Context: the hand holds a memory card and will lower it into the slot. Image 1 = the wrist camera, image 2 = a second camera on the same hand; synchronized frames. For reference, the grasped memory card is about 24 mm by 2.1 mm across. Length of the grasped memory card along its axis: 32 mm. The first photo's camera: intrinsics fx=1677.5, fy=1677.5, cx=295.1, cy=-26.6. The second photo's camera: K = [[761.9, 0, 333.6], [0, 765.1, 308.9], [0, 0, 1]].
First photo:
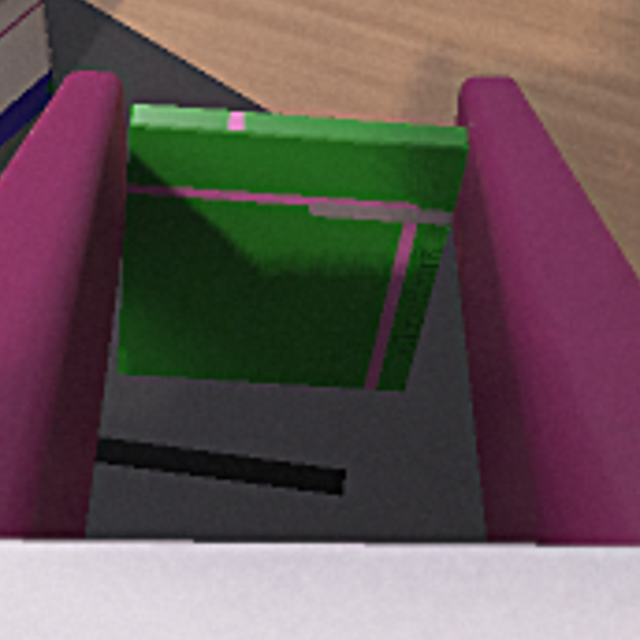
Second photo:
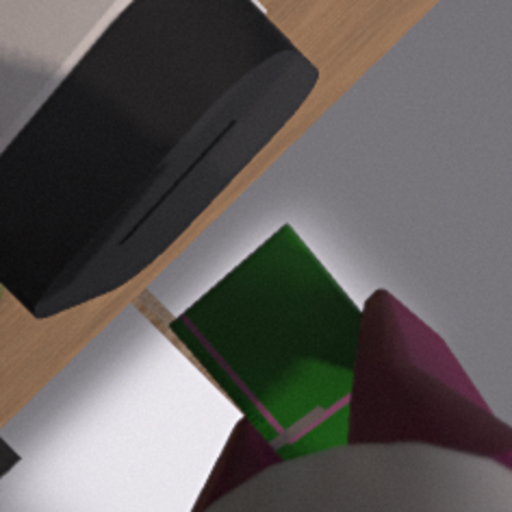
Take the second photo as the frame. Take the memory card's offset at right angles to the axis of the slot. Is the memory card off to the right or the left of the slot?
It's off to the left.
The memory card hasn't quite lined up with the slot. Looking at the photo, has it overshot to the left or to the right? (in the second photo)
It has overshot to the left.
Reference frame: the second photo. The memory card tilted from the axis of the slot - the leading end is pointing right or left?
right
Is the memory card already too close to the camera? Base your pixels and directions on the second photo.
No
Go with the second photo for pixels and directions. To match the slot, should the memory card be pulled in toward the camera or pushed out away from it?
Pulled in
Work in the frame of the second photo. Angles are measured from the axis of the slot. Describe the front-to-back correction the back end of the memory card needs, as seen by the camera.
Leaning toward the camera
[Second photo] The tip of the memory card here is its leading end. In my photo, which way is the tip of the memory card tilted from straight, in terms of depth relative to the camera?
Toward the camera
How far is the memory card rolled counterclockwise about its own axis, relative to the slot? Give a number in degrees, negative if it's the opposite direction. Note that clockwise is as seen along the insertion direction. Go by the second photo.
+8
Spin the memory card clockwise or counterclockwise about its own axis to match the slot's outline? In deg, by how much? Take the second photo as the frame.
8 degrees clockwise
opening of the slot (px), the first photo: [208, 464]
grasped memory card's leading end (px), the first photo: [261, 373]
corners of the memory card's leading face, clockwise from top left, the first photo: [118, 353], [403, 371], [404, 393], [116, 375]
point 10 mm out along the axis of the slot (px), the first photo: [205, 404]
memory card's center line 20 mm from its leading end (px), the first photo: [284, 228]
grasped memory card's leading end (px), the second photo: [225, 275]
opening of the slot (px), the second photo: [175, 184]
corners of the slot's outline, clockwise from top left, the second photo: [232, 120], [237, 121], [123, 244], [116, 246]
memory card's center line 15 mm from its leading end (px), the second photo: [292, 354]
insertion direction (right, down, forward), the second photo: [-0.70, -0.71, -0.05]
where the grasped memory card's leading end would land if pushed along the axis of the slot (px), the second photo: [158, 206]
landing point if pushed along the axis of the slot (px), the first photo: [261, 456]
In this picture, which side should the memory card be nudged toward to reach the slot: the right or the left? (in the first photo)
It should be nudged toward the left.
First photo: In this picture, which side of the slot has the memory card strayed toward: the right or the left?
It has strayed toward the right.
